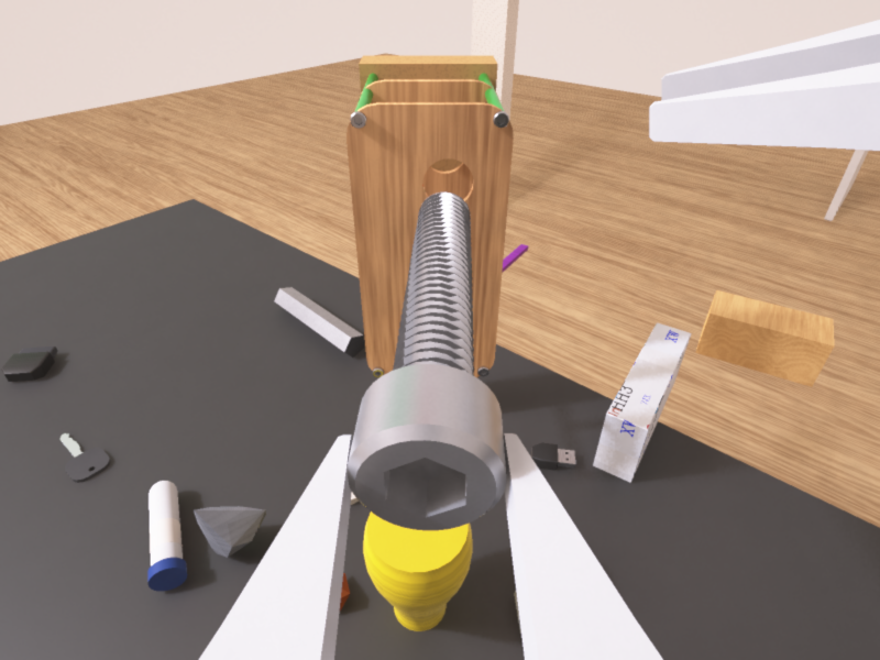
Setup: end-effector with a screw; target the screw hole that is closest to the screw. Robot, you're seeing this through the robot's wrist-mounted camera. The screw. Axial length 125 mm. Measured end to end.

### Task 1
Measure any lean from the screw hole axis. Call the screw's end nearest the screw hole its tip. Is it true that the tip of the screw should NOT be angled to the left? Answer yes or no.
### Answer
no

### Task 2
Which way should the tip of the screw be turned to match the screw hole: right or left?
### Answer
Left

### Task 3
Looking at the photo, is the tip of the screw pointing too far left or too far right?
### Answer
It's pointing too far right.

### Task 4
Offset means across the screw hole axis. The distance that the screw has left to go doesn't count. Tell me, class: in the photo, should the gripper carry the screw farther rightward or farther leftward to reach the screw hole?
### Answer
It should carry it farther rightward.

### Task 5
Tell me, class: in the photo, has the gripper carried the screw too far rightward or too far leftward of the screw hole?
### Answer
It has carried it too far leftward.

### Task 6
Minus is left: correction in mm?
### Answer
2.7 mm

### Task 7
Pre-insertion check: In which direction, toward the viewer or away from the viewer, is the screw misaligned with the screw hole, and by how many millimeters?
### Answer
Away from the viewer, 2.1 mm

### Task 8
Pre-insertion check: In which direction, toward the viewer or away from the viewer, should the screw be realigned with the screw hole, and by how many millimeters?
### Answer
Toward the viewer, 2.1 mm
